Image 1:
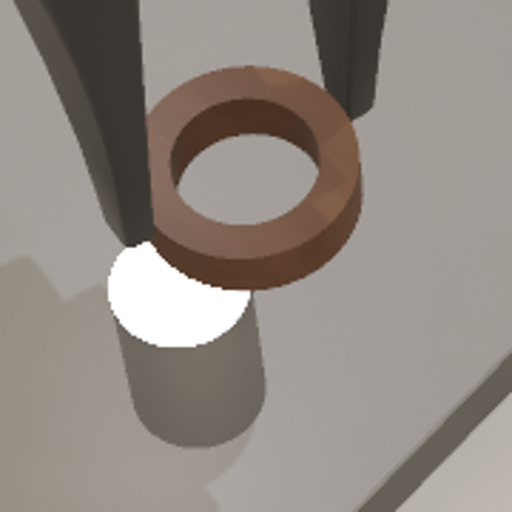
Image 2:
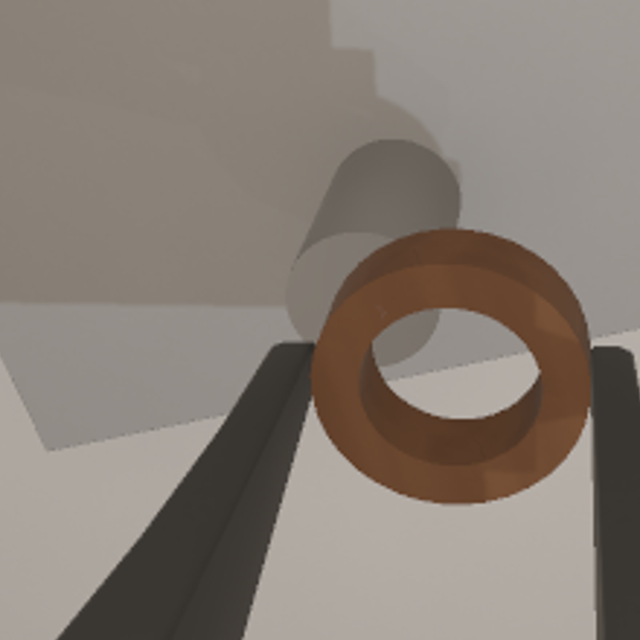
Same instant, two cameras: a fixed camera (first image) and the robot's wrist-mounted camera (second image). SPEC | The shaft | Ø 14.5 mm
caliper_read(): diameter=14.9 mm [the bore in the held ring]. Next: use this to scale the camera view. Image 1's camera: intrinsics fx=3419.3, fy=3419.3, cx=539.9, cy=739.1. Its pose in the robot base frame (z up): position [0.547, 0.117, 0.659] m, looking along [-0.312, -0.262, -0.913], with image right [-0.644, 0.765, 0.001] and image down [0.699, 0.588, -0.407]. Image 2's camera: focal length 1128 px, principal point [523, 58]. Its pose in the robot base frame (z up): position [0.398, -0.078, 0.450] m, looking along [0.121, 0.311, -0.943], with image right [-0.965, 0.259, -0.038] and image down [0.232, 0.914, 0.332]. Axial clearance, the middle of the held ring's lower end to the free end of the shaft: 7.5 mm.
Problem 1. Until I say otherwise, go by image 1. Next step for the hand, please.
Shift the held ring 8 mm to the left and 4 mm nearer to the camera. Then push it straight on.
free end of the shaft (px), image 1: [180, 285]
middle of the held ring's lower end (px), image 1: [250, 196]
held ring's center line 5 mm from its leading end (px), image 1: [246, 168]
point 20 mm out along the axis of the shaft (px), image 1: [160, 175]
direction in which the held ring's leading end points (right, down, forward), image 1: [0.01, 0.41, 0.91]
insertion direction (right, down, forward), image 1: [0.00, 0.41, 0.91]
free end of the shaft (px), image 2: [362, 301]
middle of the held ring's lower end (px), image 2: [458, 345]
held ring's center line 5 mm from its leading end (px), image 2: [451, 380]
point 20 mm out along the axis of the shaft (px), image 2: [317, 443]
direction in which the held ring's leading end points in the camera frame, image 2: [0.05, -0.32, 0.95]
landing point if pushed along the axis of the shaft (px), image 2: [465, 299]
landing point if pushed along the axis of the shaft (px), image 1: [256, 236]
